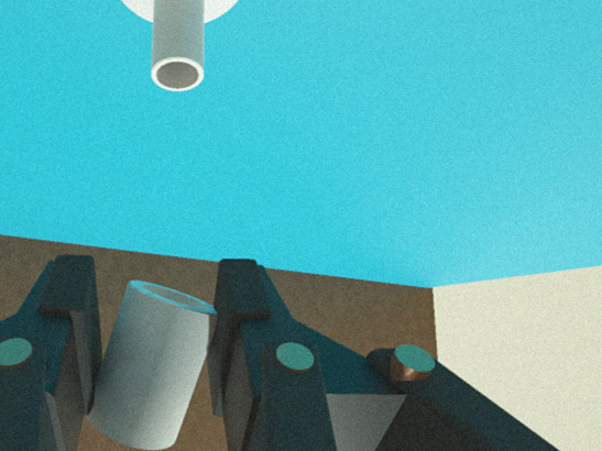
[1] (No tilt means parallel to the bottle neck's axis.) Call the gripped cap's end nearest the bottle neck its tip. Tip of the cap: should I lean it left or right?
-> Left.
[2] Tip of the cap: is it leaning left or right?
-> Right.
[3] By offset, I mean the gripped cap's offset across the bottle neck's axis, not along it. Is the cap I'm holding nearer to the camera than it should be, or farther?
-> It's nearer than it should be.
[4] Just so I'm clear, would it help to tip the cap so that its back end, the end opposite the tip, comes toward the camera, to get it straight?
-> Yes
